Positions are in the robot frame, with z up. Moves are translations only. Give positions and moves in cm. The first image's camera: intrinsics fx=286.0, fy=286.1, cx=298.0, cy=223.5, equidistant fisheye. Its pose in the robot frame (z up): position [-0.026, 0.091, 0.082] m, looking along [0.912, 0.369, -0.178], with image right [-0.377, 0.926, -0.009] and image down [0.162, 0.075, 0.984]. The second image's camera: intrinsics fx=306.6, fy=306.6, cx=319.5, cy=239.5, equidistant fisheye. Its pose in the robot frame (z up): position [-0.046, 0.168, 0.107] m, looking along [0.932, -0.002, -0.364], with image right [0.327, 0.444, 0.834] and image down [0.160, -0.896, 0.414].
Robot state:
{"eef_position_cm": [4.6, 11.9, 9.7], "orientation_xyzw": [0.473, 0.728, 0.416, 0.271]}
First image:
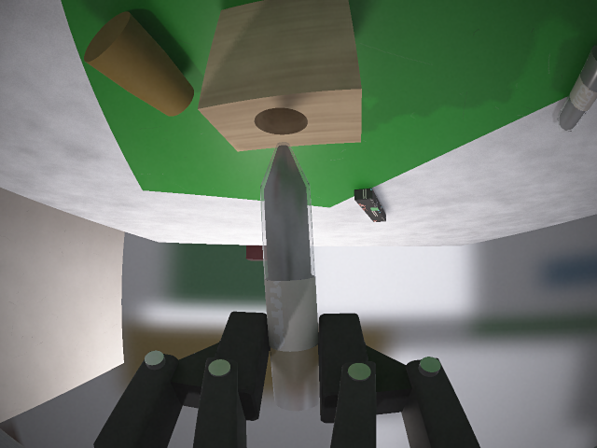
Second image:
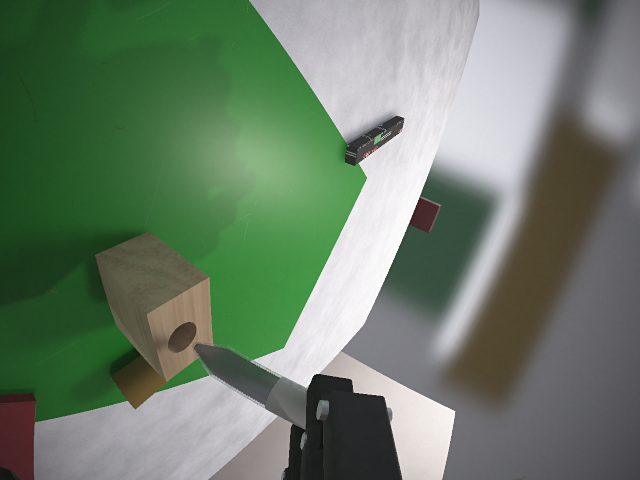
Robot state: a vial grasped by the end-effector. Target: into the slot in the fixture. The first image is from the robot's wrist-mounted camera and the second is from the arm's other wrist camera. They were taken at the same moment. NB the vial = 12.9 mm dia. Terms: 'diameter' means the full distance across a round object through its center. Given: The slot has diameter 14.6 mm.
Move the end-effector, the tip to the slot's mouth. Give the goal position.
[4.5, 11.8, 9.1]
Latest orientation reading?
[0.473, 0.728, 0.416, 0.271]
